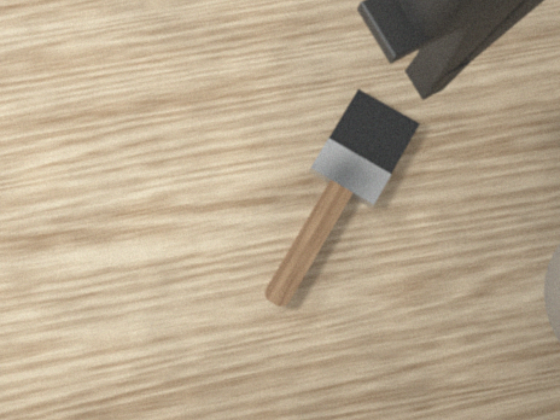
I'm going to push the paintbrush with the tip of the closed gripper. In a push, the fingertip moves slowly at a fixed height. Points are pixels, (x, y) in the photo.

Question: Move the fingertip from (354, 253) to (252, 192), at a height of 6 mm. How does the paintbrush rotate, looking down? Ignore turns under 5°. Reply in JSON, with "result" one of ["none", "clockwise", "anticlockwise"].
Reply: {"result": "clockwise"}
